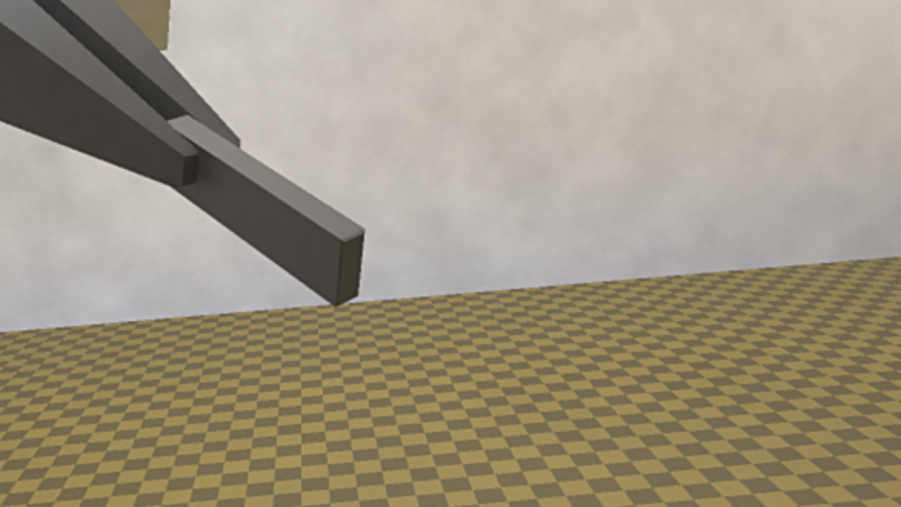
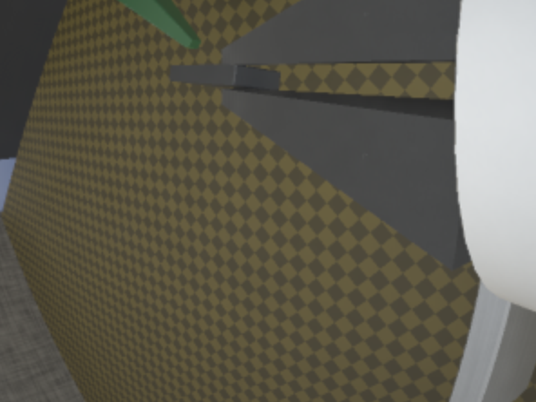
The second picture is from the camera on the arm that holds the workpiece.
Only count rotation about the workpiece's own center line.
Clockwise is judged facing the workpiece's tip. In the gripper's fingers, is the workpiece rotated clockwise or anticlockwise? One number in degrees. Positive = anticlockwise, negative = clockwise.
9
